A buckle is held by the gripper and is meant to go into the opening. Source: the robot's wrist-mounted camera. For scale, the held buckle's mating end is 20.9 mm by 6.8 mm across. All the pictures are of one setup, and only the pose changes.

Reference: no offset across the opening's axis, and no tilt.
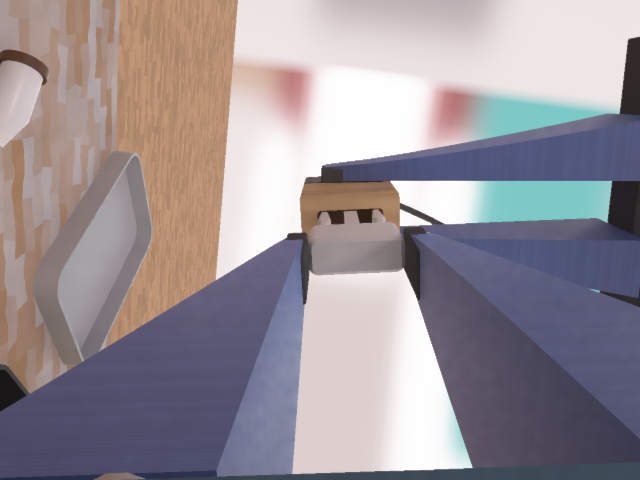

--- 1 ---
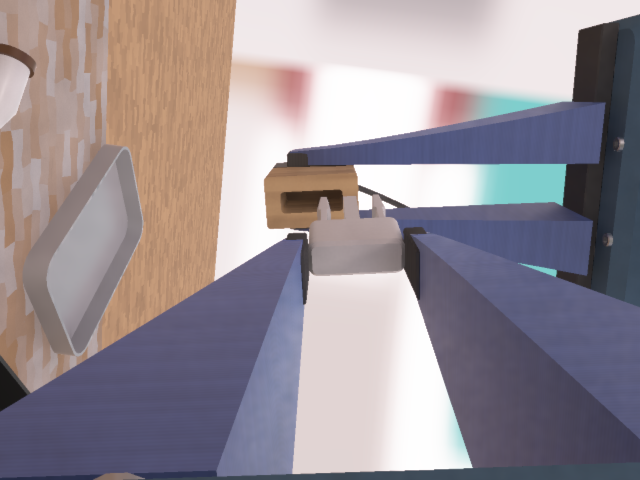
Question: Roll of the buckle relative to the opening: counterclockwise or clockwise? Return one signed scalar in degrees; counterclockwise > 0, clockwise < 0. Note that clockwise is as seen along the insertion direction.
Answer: 0.0

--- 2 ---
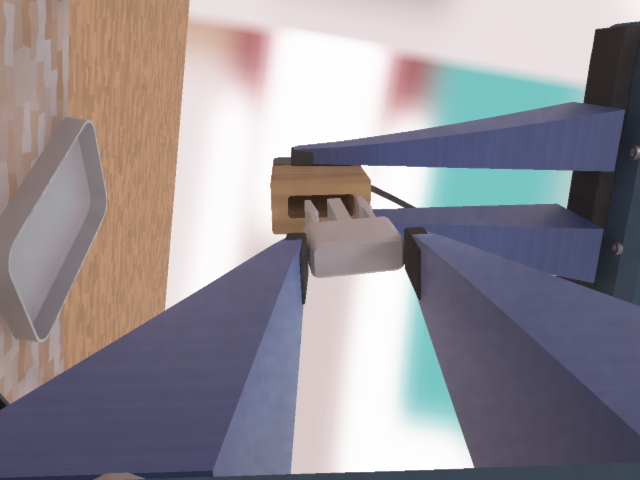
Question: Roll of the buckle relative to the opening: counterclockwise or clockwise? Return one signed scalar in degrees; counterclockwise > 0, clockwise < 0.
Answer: +1.9

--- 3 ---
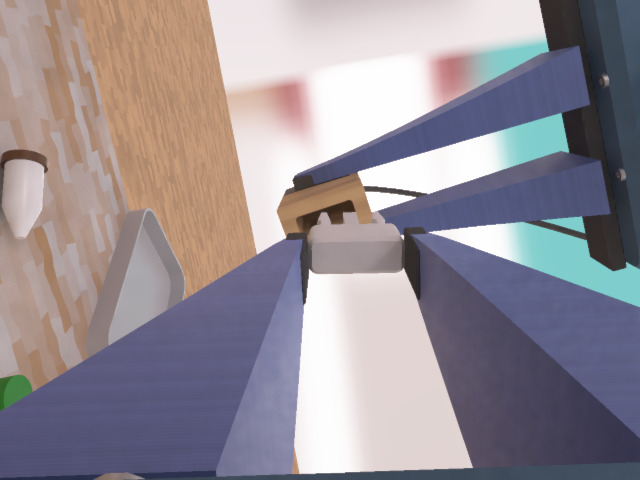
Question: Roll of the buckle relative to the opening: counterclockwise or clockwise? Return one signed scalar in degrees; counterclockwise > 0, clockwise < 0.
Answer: -17.7

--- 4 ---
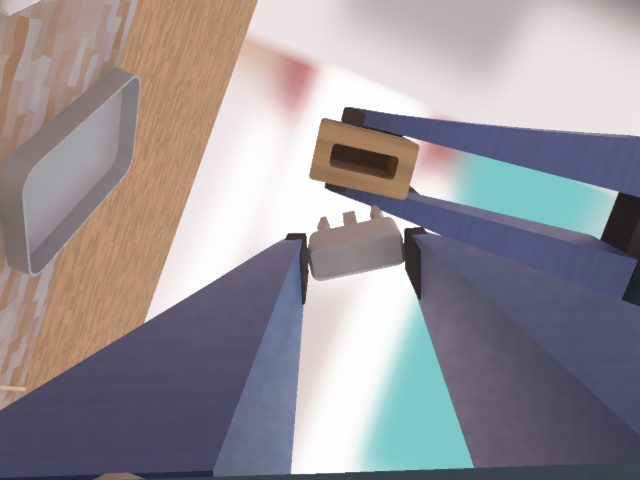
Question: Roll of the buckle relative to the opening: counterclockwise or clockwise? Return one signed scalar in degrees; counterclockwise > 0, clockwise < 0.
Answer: +24.8

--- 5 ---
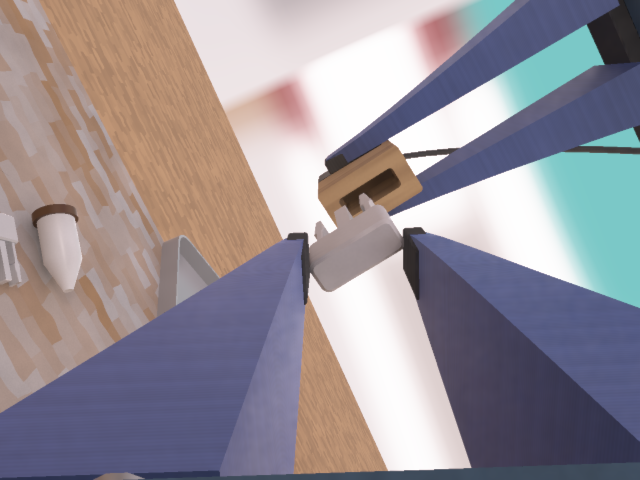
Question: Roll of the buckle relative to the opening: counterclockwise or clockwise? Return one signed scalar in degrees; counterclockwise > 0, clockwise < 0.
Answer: -0.2

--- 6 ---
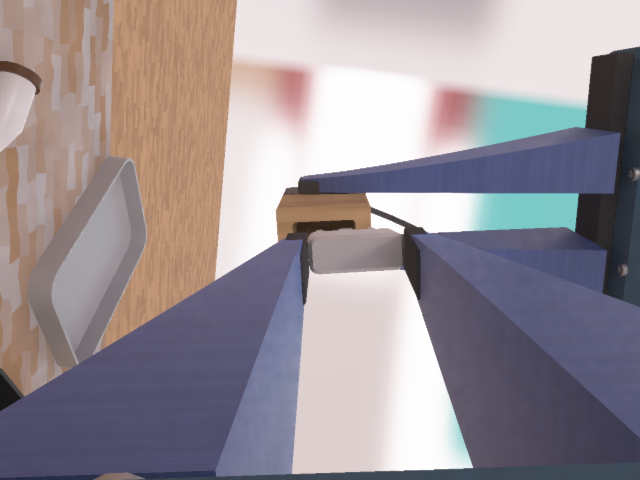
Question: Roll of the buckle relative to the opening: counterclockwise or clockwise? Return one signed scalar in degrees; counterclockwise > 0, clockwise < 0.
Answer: 0.0
